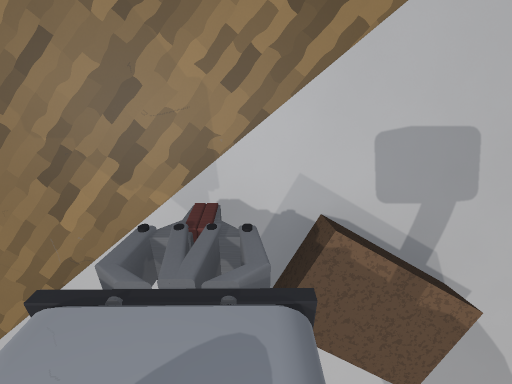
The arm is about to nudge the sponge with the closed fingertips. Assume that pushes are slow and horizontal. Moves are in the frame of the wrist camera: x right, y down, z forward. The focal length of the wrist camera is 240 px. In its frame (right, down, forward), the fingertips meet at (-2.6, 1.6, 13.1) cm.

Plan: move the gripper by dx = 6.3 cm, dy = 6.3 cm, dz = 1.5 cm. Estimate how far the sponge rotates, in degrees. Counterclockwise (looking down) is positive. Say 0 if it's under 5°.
33
